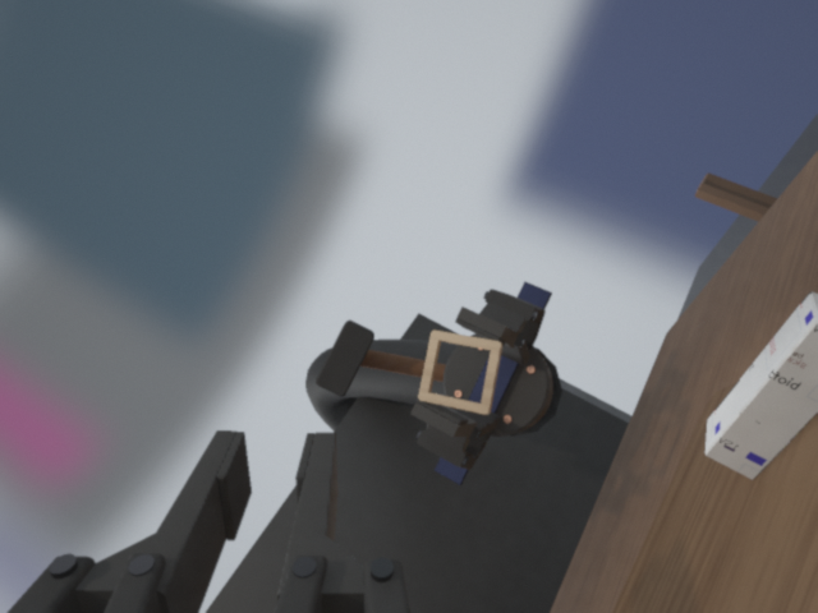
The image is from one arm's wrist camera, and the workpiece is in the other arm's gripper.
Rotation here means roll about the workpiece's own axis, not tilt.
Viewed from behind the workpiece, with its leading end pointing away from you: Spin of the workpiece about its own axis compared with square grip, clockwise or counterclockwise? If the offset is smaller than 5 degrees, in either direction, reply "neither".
clockwise
